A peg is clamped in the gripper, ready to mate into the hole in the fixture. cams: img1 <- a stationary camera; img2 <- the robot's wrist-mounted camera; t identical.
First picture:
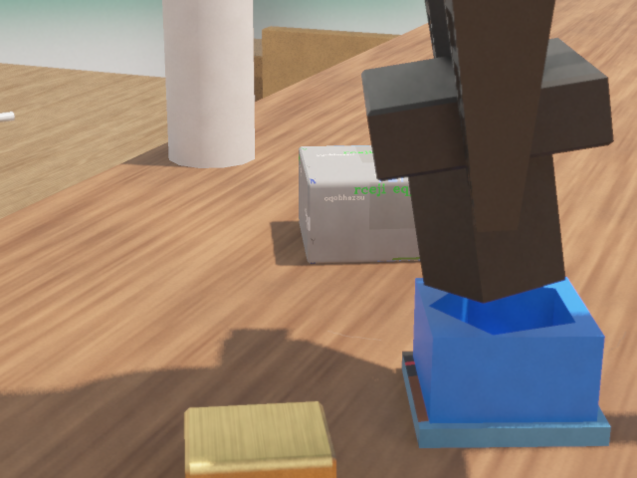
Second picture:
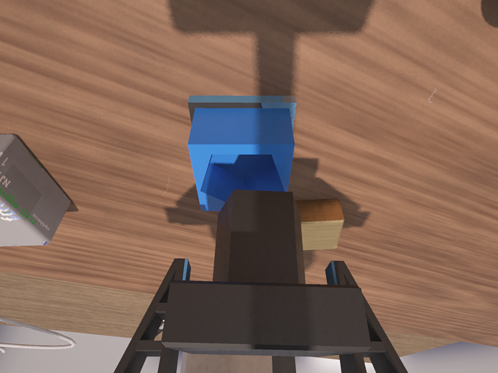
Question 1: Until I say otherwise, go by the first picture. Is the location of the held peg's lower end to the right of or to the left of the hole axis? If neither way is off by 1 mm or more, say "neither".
left
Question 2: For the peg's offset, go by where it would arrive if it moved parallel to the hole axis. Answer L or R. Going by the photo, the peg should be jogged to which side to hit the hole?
R
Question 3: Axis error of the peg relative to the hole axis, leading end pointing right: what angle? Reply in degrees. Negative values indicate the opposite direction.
10
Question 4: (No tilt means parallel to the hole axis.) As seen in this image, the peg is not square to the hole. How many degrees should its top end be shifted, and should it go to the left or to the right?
10 degrees, to the right
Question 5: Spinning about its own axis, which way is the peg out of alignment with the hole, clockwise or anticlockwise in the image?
It's out clockwise.
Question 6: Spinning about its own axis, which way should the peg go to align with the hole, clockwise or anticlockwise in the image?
It should go anticlockwise.
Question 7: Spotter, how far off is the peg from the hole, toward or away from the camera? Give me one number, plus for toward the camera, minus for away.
+8 mm
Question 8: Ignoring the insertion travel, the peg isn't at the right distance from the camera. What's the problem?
It's too close to the camera.
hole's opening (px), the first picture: (504, 305)
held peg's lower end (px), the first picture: (497, 273)
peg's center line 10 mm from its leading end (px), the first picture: (492, 234)
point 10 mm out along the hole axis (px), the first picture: (506, 267)
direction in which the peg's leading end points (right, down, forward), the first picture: [0.17, 0.93, 0.31]
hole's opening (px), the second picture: (242, 181)
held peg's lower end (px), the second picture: (260, 209)
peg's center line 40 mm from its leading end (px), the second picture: (260, 319)
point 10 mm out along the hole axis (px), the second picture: (241, 201)
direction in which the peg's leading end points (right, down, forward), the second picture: [0.02, -0.85, 0.52]
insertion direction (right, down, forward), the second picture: [0.00, -0.75, 0.66]
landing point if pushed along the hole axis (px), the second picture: (259, 187)
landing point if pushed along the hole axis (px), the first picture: (494, 316)
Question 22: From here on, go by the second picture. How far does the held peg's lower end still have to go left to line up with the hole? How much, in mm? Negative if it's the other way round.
7
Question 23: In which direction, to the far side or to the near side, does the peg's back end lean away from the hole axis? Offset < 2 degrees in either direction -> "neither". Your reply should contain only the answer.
far side
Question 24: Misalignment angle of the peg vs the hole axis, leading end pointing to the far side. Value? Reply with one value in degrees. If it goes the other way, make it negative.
-10
